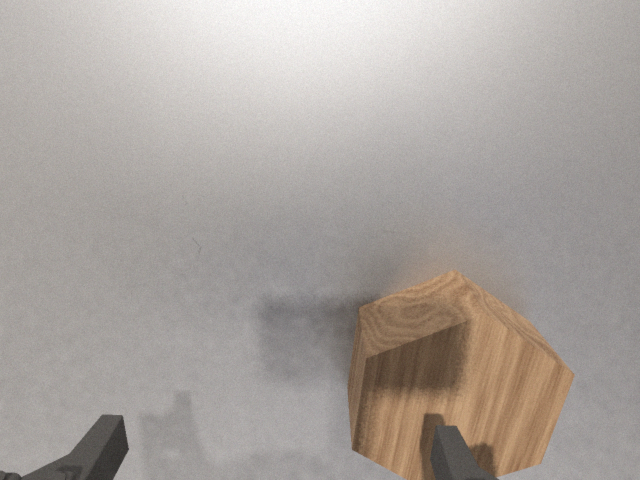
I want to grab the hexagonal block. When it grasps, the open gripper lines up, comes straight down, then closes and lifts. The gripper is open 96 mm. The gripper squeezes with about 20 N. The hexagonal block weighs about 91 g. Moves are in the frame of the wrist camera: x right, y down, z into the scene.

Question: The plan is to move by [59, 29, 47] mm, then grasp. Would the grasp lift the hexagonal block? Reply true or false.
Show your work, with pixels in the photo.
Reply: Open fingertips: [315, 450] and [541, 457]
Their height above the table: 18 mm
Way in: clear.
The fingers overlap it by 16 mm from their tips.
They meet a corner or a slope.
That's too steep for friction to hold.
Answer: false
